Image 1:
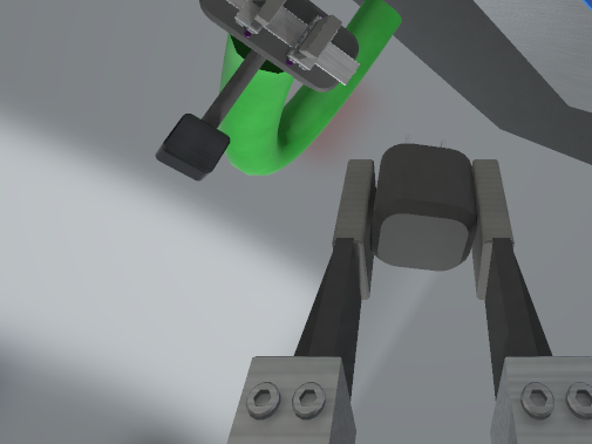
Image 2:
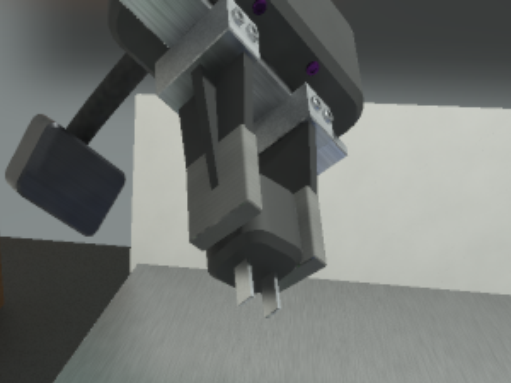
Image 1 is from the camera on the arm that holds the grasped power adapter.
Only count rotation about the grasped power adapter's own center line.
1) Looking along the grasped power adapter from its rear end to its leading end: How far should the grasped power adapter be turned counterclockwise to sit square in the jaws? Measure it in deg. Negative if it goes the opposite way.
9

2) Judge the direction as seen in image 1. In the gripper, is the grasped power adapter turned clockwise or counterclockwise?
Clockwise

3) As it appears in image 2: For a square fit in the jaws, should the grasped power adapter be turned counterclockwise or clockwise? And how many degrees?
Clockwise, 9 deg

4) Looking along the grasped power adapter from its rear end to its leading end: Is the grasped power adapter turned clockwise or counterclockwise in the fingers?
Clockwise
